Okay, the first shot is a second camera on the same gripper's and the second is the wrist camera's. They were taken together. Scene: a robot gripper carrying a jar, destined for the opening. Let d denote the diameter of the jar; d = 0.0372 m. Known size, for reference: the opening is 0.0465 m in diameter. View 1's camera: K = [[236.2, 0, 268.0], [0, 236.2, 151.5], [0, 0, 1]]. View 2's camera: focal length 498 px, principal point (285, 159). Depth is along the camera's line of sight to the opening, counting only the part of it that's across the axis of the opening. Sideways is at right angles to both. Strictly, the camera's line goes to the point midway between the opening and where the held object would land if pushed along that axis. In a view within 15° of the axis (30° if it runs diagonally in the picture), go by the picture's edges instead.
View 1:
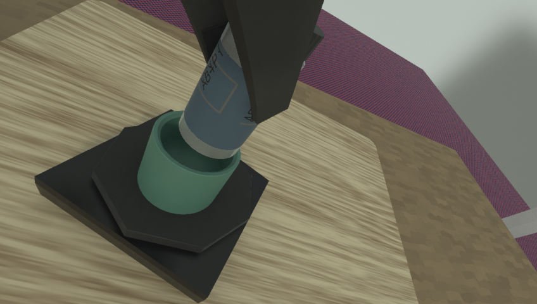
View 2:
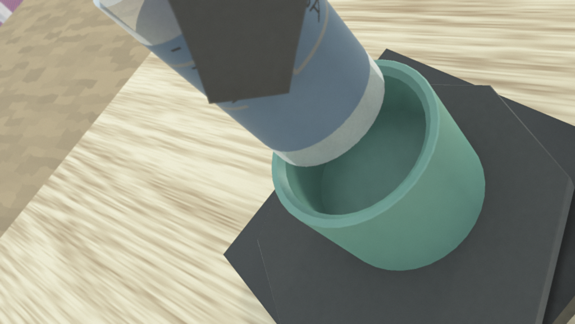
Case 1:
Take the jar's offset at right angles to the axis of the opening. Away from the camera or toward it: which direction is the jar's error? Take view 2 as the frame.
Away from the camera.

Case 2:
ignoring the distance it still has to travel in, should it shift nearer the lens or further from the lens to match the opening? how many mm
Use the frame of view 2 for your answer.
nearer the lens, 4.0 mm

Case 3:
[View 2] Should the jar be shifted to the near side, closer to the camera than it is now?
Yes

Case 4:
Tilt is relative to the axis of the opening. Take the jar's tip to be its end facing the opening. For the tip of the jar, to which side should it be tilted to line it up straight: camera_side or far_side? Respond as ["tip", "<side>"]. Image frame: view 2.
["tip", "far_side"]

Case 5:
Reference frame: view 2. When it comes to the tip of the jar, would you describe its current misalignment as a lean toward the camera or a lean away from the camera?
Toward

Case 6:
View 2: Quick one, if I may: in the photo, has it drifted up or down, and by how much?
Up, 1.6 mm
